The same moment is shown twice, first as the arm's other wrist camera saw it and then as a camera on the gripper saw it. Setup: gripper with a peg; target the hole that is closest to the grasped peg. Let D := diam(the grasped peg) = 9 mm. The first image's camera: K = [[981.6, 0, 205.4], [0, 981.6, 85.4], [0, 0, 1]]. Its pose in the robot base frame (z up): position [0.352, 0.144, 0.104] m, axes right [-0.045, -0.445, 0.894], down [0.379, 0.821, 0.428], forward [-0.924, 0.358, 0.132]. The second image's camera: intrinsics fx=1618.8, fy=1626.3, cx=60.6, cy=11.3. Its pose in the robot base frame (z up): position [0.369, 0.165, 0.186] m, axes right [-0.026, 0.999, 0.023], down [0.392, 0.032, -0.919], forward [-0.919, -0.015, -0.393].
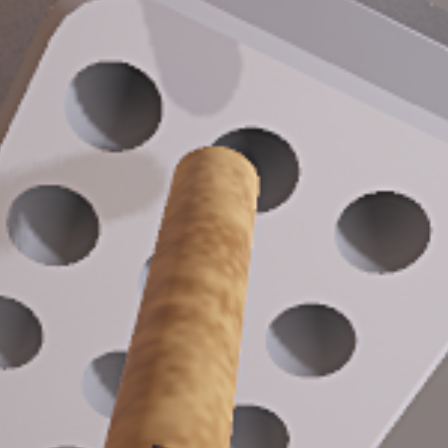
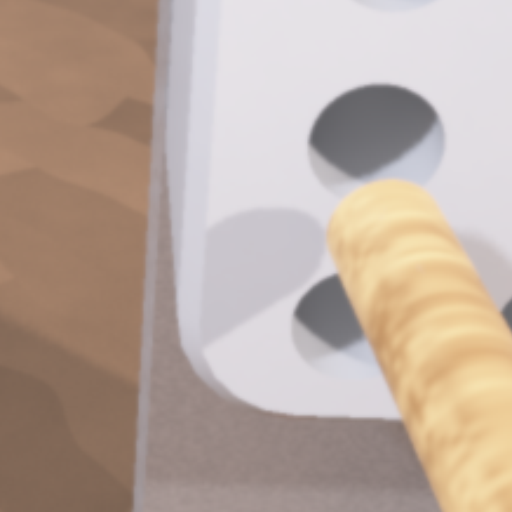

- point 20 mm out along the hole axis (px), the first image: (250, 271)
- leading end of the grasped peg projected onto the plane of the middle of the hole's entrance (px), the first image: (218, 155)
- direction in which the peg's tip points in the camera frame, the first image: [0.11, -0.46, 0.88]
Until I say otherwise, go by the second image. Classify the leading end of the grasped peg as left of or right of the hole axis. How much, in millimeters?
left, 1 mm
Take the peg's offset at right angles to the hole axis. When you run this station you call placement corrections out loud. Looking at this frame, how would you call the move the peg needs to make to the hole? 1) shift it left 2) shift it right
2
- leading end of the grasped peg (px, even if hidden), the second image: (380, 223)
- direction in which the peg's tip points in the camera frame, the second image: [-0.09, -0.41, 0.91]
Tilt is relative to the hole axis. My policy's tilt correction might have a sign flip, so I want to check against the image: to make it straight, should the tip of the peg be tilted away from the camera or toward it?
The tip should be tilted away from the camera.
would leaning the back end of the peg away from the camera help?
no
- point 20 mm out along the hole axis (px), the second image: (421, 284)
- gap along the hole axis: 5 mm
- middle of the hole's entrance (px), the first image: (250, 171)
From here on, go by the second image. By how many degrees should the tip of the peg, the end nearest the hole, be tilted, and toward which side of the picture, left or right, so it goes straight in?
6° to the right
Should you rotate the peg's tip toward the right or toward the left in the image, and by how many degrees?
Toward the right, 6°
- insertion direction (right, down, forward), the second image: [0.03, -0.39, 0.92]
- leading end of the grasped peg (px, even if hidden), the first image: (216, 177)
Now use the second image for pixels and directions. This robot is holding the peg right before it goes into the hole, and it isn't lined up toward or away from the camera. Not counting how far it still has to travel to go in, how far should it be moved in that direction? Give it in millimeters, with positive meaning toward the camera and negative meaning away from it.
+4 mm
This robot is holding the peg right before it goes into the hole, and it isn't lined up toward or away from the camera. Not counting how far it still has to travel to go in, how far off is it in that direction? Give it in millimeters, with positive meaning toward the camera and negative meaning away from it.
-4 mm
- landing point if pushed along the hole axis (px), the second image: (370, 191)
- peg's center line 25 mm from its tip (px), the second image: (486, 433)
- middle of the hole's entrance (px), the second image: (376, 145)
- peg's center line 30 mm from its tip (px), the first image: (178, 385)
